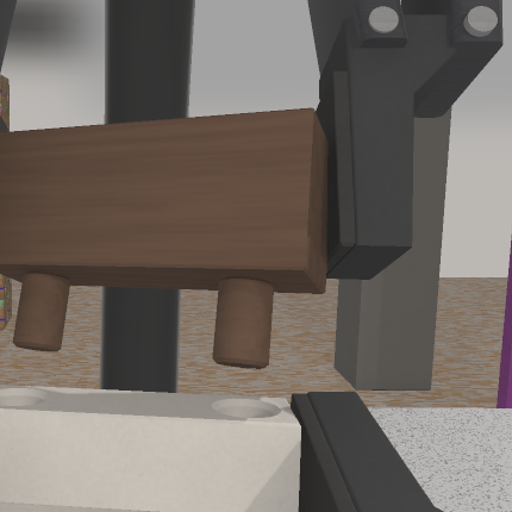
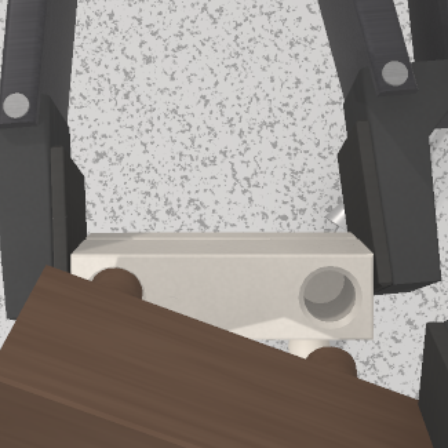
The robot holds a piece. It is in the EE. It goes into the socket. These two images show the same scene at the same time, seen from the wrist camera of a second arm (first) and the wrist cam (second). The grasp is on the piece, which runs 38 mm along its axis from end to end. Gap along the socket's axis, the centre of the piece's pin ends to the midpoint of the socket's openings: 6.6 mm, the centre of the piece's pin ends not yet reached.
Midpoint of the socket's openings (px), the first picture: (129, 402)
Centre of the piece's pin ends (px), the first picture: (131, 356)
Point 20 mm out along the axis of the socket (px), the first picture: (133, 276)
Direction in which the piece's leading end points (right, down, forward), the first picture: [-0.12, 0.96, -0.25]
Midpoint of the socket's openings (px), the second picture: (222, 297)
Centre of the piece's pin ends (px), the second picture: (223, 328)
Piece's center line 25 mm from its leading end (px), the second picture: (212, 435)
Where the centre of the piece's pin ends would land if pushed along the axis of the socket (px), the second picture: (223, 316)
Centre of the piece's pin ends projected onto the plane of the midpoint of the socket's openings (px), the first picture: (130, 396)
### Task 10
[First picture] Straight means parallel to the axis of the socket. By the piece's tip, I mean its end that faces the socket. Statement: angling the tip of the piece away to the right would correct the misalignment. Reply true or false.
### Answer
true
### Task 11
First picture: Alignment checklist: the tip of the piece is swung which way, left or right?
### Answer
left
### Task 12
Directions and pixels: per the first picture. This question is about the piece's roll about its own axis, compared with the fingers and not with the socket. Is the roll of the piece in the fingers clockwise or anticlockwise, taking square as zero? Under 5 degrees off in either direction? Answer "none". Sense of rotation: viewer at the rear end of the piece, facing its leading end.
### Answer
Clockwise
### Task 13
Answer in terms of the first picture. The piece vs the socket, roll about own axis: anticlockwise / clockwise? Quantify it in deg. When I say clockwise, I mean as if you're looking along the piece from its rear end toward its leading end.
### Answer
Clockwise, 21.3 degrees
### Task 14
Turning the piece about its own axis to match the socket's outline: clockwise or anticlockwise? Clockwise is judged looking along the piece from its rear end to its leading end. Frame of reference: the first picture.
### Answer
Anticlockwise
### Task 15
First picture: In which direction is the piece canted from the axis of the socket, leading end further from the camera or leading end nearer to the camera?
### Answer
Nearer
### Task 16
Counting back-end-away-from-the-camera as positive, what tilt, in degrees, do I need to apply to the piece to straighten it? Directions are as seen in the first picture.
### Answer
-16.9 degrees
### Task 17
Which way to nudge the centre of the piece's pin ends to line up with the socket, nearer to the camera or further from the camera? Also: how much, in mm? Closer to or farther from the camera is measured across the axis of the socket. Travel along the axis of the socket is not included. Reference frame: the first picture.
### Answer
Nearer, 3.3 mm
